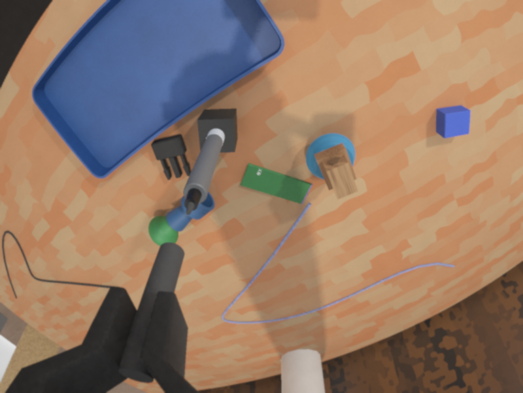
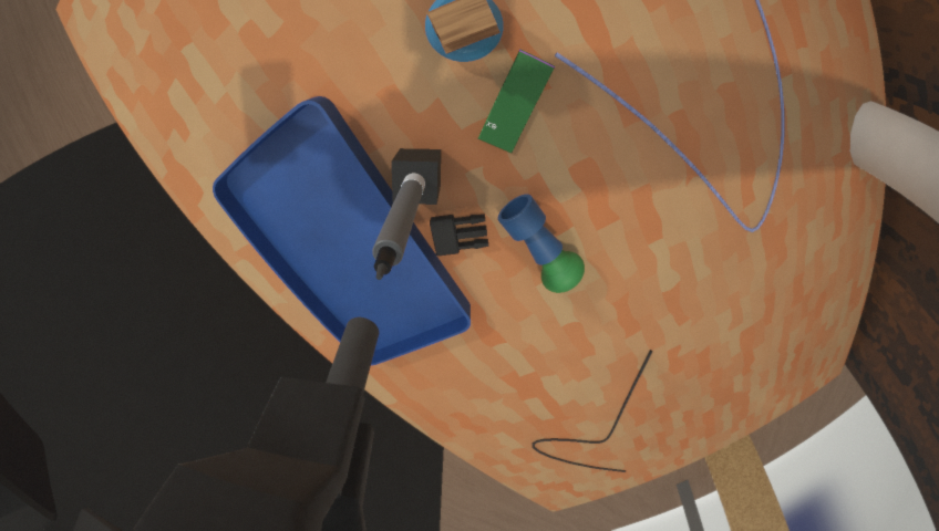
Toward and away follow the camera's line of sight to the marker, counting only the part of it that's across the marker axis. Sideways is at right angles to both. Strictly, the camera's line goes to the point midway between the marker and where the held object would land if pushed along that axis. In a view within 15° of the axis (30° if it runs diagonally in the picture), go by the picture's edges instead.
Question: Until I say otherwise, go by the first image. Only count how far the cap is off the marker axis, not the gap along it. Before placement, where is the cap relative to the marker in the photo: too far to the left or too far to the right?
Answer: It's too far to the left.

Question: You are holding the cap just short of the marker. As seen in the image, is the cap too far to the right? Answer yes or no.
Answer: No

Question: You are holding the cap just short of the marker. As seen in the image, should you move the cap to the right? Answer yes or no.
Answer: Yes
